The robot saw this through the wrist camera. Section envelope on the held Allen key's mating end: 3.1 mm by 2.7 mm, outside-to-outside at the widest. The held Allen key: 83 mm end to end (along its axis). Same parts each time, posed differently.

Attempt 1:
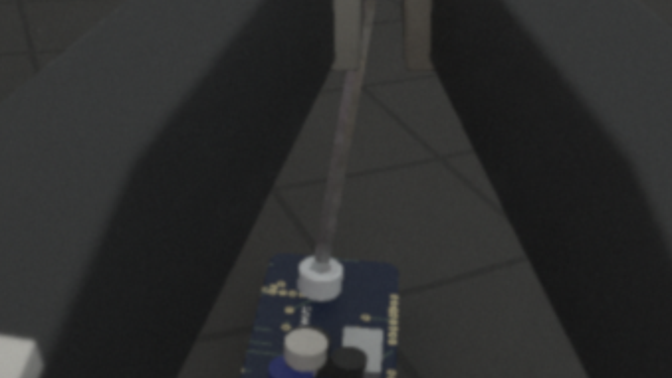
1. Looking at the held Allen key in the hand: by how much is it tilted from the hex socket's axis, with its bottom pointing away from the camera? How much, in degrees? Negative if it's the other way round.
-6.3
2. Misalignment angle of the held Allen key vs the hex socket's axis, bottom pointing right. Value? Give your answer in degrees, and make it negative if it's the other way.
-5.4
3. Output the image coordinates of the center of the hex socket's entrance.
[320, 266]

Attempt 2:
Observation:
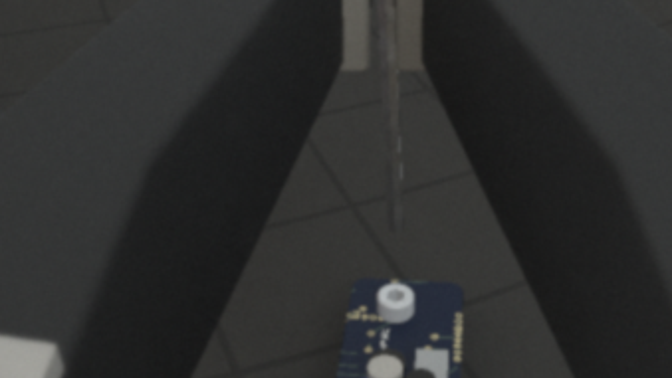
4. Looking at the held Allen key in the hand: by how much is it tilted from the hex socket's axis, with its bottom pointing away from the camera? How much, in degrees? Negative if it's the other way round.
-1.3
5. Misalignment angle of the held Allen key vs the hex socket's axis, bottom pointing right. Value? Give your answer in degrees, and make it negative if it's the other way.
2.2
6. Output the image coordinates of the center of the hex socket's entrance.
[395, 294]

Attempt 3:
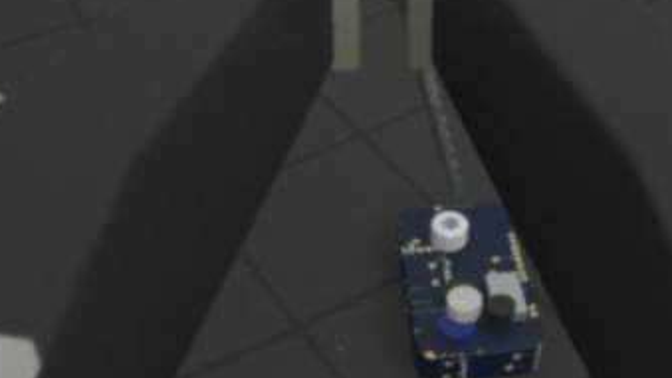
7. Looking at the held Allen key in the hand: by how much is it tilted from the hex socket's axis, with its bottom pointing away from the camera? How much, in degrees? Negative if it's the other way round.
2.9
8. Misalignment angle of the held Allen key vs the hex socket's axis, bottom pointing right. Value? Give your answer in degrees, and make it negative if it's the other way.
13.5
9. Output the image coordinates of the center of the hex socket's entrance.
[449, 222]

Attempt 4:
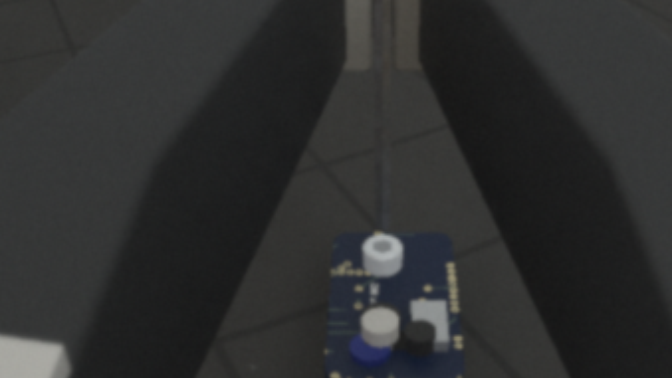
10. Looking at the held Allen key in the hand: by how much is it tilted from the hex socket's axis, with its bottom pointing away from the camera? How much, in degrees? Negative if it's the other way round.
0.0
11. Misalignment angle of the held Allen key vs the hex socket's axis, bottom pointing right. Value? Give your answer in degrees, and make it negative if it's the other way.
0.0
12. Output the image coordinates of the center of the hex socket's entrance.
[382, 245]

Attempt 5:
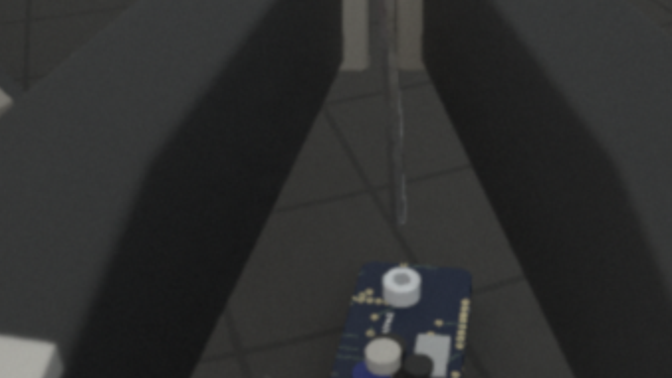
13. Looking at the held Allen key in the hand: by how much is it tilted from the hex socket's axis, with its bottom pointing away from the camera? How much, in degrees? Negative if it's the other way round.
0.8
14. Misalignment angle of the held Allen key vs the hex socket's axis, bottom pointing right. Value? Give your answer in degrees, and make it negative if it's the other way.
1.5
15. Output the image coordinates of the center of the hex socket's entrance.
[401, 278]

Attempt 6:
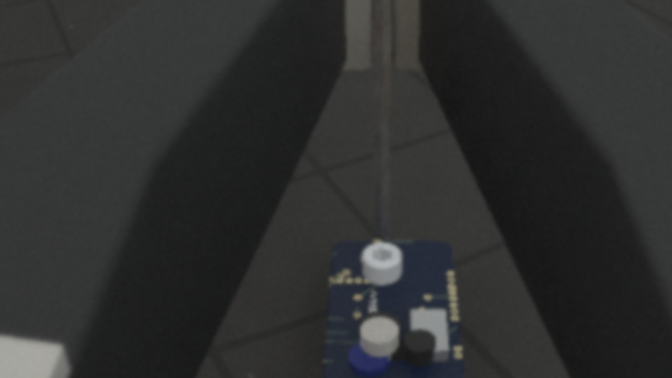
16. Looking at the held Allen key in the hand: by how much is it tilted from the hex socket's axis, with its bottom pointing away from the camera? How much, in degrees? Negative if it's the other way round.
-2.9
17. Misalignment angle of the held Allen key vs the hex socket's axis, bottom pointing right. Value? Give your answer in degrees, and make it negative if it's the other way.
-0.2
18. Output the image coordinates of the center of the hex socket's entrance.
[381, 253]

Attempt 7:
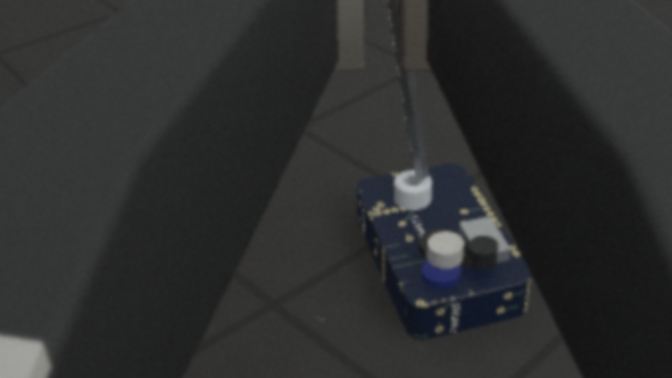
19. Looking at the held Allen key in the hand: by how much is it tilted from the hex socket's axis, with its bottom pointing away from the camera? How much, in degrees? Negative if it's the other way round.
13.4
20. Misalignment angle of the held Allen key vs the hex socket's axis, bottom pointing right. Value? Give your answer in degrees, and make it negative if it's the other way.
6.5
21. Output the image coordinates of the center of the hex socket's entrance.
[412, 180]

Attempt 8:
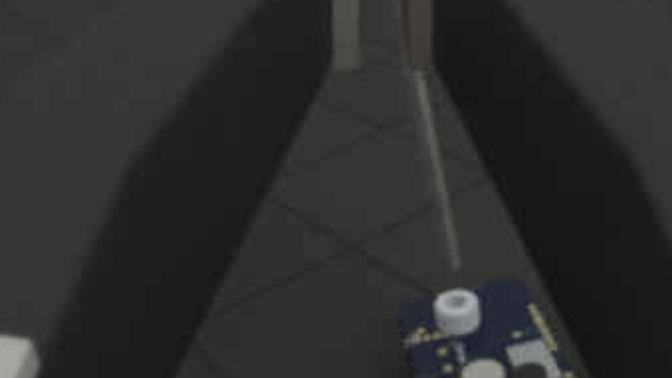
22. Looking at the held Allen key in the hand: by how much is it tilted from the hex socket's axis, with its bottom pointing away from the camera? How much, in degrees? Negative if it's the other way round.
-7.2
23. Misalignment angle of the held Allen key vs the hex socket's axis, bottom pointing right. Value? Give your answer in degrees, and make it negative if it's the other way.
3.4
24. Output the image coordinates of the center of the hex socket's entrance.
[455, 301]
